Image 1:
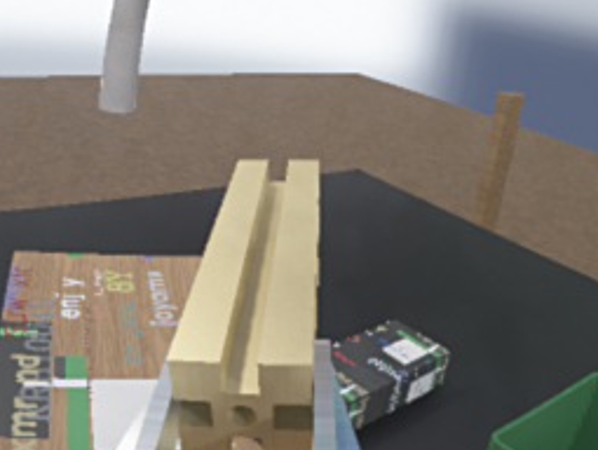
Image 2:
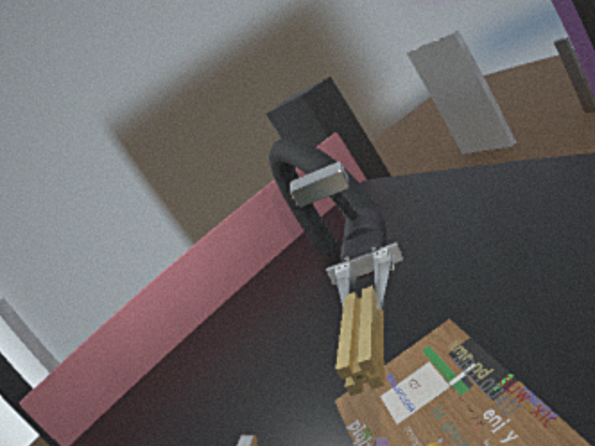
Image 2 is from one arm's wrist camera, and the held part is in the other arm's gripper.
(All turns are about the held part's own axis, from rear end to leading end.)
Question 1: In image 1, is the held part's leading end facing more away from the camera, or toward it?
Away
